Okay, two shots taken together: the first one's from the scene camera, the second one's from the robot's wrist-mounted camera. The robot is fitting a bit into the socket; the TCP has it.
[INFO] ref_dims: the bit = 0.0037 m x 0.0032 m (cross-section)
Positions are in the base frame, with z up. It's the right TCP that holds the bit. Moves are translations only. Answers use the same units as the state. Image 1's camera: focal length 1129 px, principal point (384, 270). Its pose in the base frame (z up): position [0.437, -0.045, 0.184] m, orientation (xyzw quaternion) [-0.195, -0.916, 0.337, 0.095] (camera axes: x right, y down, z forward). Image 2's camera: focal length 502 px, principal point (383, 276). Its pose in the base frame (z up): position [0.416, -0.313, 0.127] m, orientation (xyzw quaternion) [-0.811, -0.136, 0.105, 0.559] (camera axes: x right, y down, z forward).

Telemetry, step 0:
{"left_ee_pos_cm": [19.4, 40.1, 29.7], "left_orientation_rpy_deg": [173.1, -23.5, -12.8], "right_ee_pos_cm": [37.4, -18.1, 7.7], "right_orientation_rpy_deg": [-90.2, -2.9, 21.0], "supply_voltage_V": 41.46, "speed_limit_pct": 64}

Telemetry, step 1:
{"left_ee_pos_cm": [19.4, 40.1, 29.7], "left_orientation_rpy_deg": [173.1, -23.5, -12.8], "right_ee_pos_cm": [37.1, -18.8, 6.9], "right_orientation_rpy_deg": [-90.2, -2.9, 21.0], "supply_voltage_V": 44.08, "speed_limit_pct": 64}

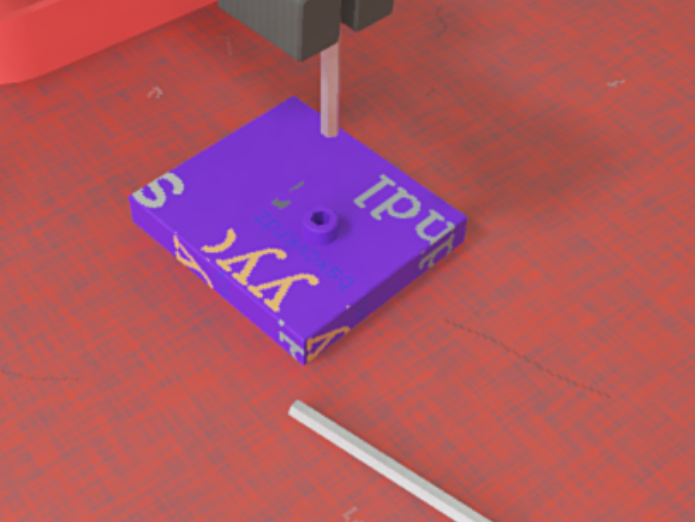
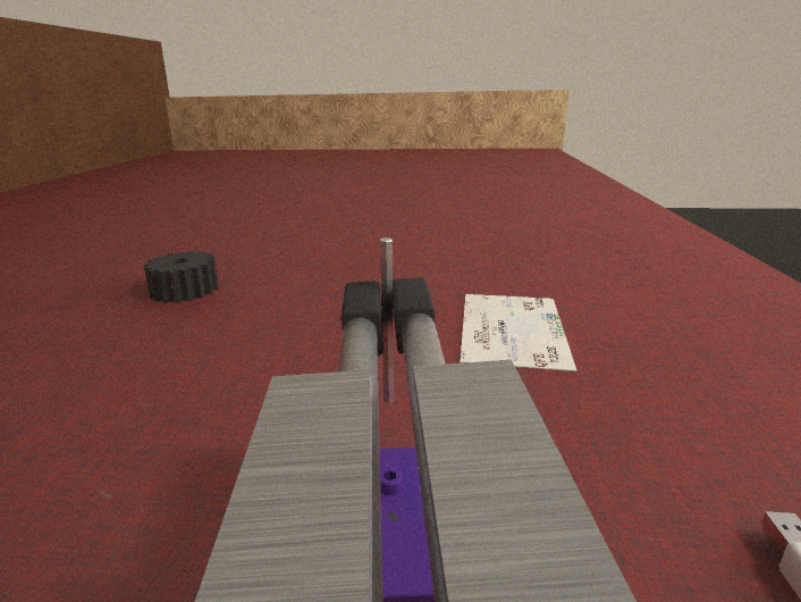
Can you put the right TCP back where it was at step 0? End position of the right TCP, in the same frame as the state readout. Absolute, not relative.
[37.4, -18.1, 7.7]

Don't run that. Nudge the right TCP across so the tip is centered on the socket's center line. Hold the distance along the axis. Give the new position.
[37.2, -19.1, 6.9]

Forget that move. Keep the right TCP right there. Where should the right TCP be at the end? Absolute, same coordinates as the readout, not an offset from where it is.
[37.1, -18.8, 6.9]
